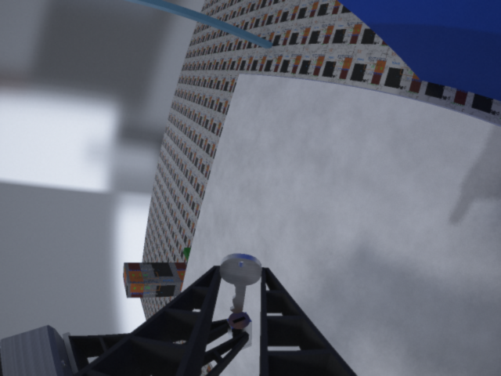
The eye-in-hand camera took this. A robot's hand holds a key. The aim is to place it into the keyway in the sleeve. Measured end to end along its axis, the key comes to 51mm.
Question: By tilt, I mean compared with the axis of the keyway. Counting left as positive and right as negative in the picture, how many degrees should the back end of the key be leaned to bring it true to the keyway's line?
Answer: 5.1°
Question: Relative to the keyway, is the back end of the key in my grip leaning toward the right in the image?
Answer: Yes
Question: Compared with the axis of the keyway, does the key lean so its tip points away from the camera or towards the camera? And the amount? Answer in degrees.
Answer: 2.9° away
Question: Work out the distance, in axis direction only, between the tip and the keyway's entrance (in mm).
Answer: 4
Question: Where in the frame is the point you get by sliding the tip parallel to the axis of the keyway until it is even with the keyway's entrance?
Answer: (236, 315)
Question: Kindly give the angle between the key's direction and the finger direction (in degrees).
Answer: 72.5
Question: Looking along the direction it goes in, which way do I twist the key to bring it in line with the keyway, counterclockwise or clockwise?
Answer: Twist it 29.0° counterclockwise.
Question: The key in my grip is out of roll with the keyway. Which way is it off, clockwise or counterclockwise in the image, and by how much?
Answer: Clockwise, by 29.0°.
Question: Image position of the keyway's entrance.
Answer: (239, 319)
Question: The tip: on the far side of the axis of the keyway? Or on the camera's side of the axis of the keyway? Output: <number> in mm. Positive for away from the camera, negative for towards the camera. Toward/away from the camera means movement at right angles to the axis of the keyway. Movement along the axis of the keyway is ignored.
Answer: 4
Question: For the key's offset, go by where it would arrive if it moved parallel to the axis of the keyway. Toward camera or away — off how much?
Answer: 4 mm away from the camera.
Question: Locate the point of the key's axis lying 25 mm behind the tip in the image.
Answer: (238, 288)
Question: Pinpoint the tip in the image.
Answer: (236, 311)
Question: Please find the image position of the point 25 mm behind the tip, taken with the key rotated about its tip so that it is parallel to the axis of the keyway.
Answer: (234, 286)
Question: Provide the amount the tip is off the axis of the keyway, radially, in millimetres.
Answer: 4
